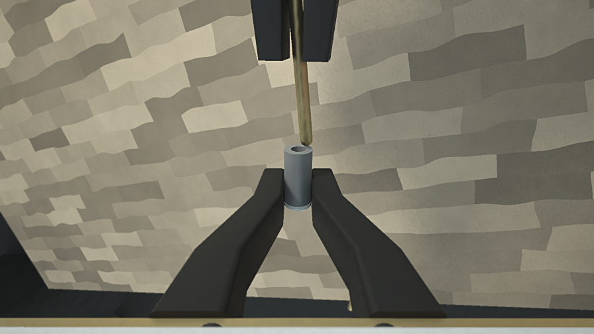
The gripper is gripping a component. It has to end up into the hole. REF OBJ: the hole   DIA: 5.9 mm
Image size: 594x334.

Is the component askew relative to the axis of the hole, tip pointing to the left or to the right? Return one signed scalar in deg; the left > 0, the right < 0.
-6
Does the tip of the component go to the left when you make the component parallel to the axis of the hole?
yes
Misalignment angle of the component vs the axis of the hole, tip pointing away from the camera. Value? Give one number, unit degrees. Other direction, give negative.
-7
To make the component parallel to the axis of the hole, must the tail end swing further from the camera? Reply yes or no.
no
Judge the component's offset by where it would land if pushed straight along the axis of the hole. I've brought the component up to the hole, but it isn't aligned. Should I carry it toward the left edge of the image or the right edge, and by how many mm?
The left edge, 3.4 mm
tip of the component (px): [306, 145]
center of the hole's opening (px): [298, 149]
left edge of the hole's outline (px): [290, 148]
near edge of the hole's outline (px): [298, 151]
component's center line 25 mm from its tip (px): [301, 81]
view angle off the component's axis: 76 deg
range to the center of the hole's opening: 12.1 cm
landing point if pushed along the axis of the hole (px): [306, 147]
